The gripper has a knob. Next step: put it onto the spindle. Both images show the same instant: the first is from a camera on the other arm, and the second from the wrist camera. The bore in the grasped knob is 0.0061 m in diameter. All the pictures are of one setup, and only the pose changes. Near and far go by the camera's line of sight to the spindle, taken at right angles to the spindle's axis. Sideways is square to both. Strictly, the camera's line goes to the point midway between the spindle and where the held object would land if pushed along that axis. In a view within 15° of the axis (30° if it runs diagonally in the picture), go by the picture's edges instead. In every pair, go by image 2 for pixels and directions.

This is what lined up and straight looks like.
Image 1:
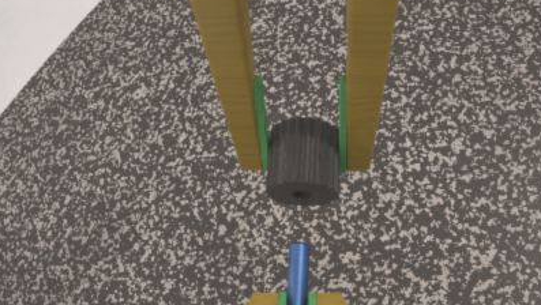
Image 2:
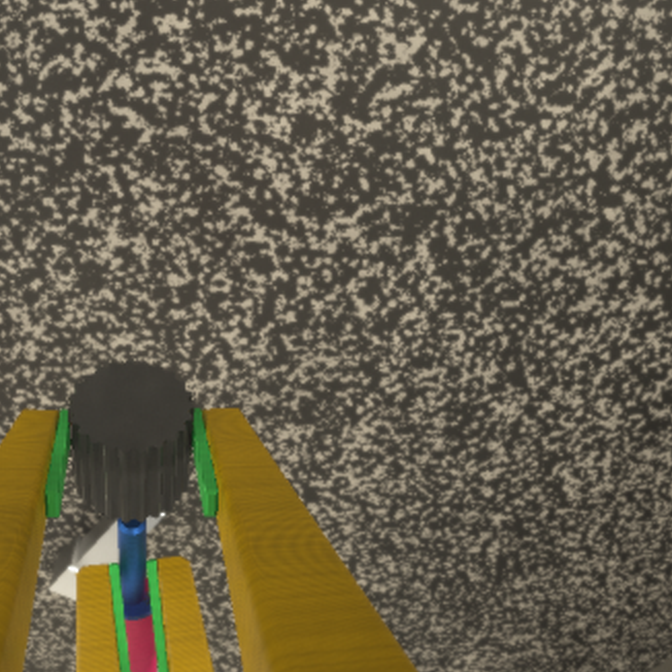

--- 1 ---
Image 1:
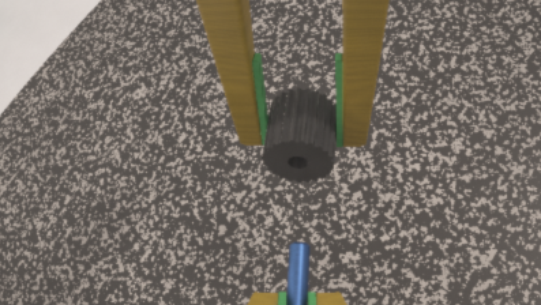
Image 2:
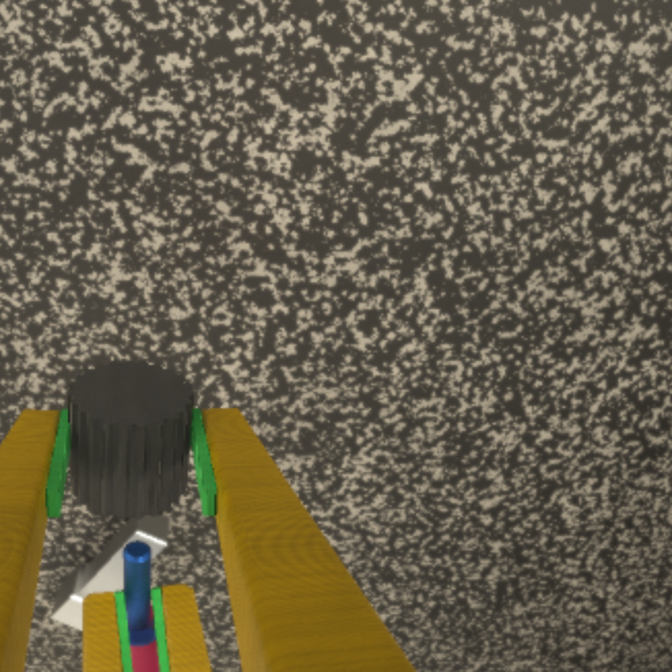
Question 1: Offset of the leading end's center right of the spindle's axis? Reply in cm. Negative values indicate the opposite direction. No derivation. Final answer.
-0.16
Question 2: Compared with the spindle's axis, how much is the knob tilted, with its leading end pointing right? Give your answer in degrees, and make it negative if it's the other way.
-2
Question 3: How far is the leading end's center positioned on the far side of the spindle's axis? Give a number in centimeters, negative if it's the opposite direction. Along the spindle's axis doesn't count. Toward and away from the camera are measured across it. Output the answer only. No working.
-0.16
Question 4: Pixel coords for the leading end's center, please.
(128,481)
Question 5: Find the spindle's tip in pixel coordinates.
(137,549)

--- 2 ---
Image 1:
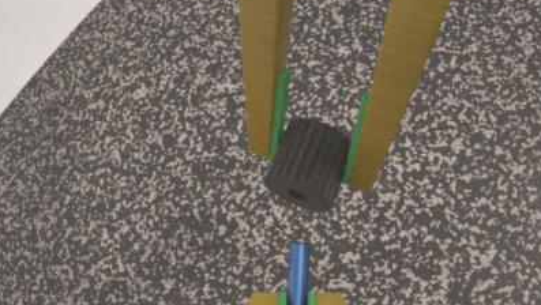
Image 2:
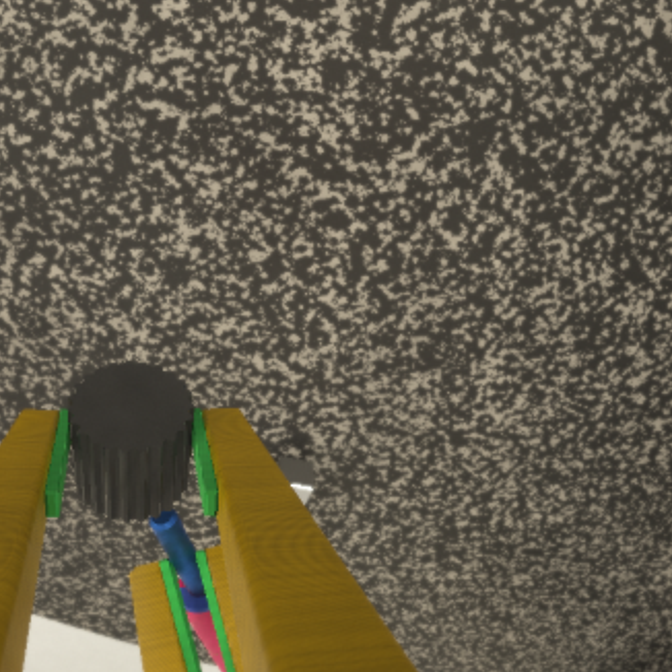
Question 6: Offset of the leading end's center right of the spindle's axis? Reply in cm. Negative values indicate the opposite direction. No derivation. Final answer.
-0.14
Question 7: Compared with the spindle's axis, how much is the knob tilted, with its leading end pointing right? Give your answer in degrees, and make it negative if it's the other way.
-17
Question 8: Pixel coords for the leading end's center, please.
(131,476)
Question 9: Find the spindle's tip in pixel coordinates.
(161,516)

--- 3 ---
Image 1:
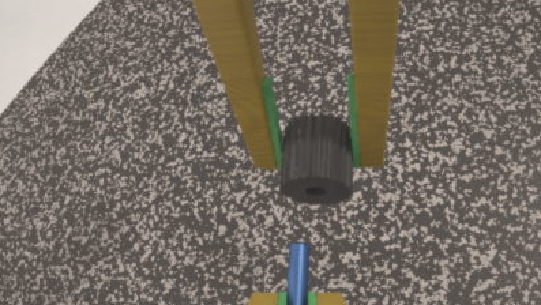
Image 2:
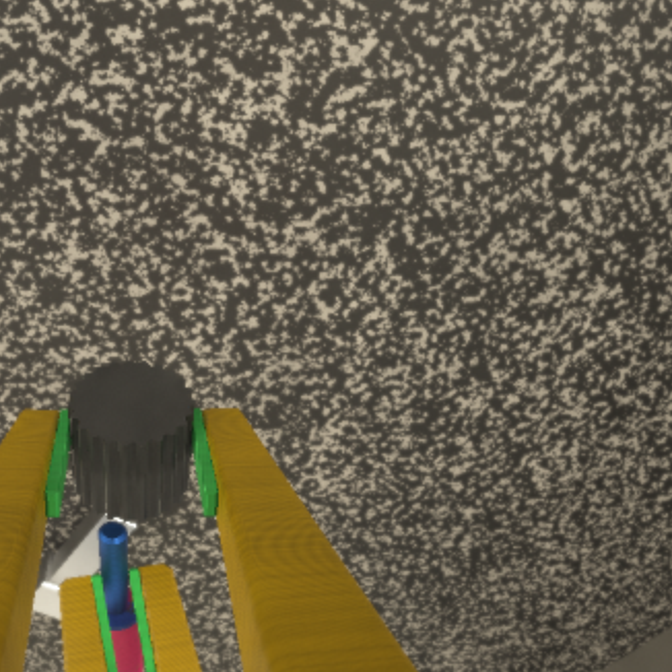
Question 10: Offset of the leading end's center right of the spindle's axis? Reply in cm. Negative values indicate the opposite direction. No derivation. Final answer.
0.37
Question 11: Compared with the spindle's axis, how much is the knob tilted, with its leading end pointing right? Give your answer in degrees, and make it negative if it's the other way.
0
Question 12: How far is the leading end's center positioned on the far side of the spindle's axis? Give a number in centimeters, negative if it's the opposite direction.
0.06
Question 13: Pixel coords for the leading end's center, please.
(131,478)
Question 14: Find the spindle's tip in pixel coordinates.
(112,530)

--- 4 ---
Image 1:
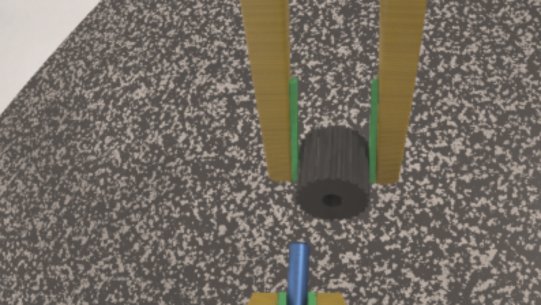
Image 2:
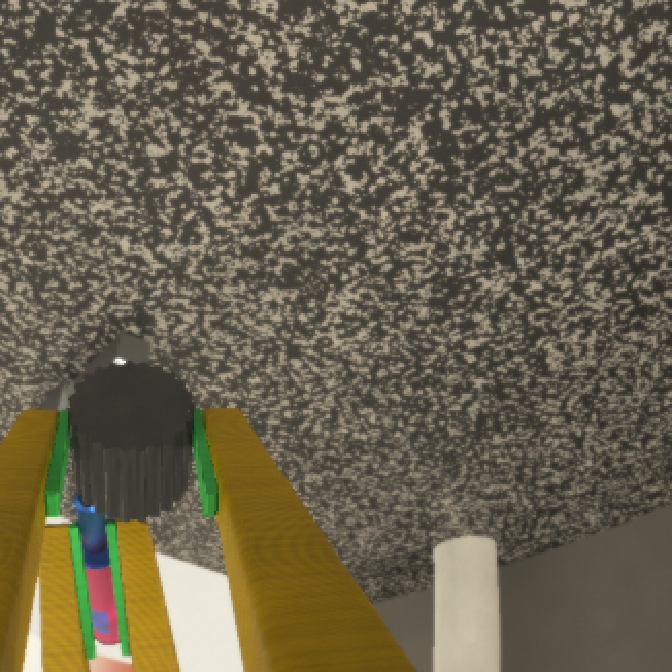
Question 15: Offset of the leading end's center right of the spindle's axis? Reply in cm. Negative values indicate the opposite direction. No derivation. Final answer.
0.85
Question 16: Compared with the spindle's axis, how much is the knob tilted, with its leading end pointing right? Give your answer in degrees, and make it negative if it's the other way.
-2
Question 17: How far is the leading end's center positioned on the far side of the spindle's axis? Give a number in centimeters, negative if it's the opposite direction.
-0.13
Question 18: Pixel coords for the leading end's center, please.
(131,476)
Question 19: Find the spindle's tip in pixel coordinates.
(88,497)
